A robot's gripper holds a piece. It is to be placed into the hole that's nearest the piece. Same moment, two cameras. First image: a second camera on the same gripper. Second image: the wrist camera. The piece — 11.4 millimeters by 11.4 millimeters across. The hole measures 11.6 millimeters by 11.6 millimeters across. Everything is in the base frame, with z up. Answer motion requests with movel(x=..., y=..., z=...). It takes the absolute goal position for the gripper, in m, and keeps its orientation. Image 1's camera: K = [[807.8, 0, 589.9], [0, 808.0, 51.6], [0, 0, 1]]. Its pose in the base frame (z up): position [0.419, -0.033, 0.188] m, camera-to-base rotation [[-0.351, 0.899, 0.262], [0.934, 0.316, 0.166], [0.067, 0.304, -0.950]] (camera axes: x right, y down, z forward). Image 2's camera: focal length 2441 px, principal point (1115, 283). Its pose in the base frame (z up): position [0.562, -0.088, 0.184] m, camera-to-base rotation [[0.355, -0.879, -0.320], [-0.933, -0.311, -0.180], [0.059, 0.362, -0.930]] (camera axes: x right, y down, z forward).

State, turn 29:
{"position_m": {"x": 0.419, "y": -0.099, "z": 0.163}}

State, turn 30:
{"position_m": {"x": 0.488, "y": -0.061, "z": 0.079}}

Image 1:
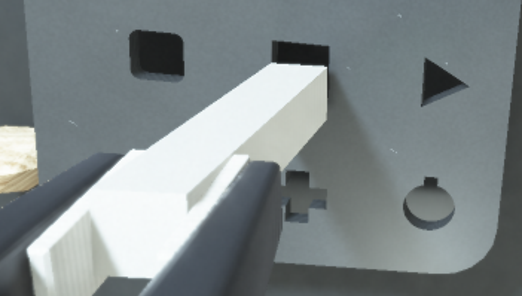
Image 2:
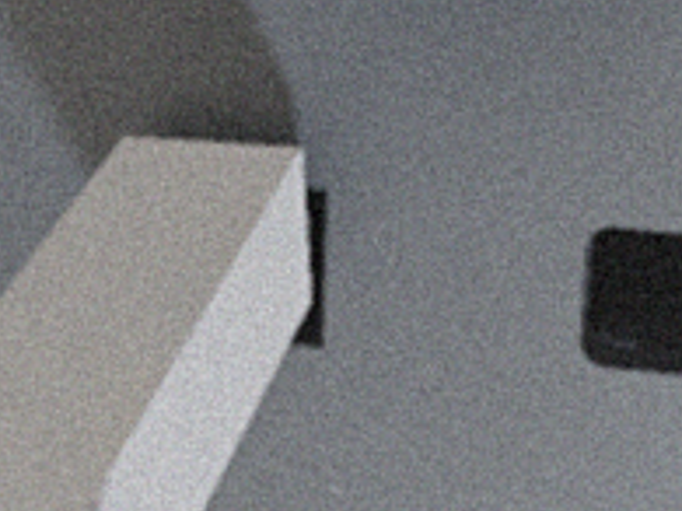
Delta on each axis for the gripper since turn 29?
{"x": 0.069, "y": 0.038, "z": -0.084}

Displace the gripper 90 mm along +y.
movel(x=0.488, y=0.029, z=0.079)

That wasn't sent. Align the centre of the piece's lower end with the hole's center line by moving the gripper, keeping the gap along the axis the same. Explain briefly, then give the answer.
Now at {"x": 0.488, "y": -0.061, "z": 0.079}
Move by {"x": -0.004, "y": -0.001, "z": 0.000}
x: 0.488 - 0.004 = 0.484
y: -0.061 - 0.001 = -0.062
z: 0.079 + 0.000 = 0.079
So: movel(x=0.484, y=-0.062, z=0.079)
